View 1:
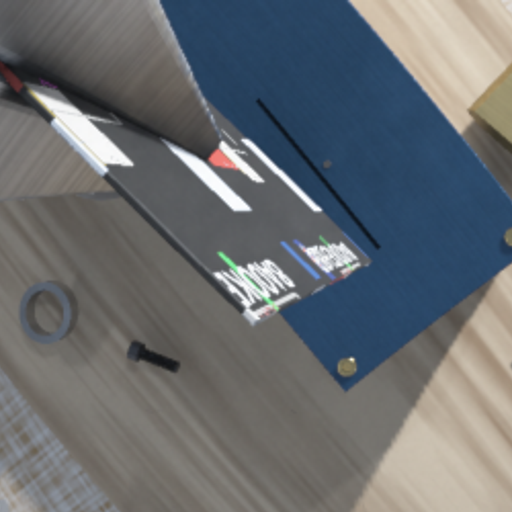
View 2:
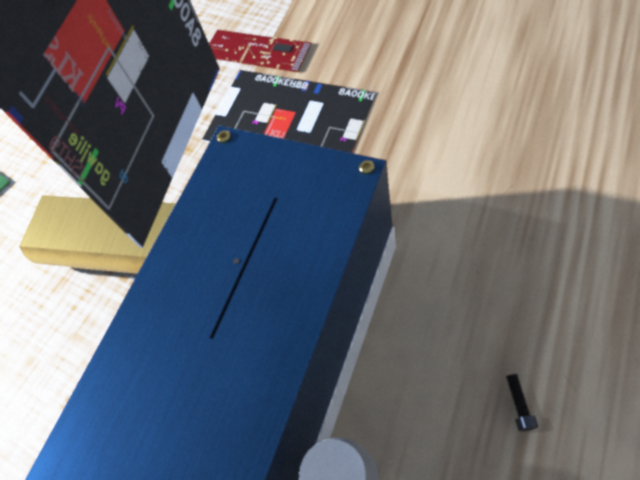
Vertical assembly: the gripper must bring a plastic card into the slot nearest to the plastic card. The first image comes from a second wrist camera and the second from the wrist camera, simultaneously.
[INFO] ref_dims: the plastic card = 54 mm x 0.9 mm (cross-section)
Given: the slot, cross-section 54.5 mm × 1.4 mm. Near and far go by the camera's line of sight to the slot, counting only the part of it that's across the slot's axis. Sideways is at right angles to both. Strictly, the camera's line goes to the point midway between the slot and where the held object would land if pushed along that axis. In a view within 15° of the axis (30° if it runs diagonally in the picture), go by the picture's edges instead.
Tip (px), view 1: (275, 169)
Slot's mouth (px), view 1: (317, 172)
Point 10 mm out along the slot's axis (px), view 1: (310, 170)
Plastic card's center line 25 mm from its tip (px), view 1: (240, 161)
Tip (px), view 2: (183, 151)
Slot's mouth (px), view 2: (245, 264)
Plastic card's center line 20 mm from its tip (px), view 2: (148, 95)
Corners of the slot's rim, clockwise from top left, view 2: (273, 199), (277, 200), (214, 336), (210, 335)
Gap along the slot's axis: 58 mm
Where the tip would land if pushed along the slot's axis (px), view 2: (248, 255)
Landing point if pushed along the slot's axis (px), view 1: (325, 181)

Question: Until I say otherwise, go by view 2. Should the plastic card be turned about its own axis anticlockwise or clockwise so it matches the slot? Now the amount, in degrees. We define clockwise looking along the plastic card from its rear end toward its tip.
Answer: 6° clockwise

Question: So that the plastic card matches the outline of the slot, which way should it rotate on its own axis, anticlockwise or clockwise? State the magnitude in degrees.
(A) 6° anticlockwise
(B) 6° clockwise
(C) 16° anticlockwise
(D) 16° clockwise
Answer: B

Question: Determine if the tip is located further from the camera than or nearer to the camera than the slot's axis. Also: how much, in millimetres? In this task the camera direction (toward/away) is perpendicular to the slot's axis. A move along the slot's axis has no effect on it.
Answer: 2 mm further

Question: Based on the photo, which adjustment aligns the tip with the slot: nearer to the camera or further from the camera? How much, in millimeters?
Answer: 2 mm nearer
